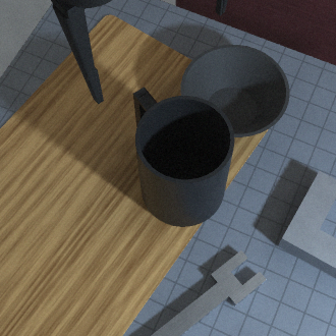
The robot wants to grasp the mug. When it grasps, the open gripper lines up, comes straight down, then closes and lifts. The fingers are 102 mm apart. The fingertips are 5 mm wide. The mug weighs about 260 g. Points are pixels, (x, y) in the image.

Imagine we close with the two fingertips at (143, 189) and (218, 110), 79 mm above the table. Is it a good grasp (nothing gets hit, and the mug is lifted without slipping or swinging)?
Yes
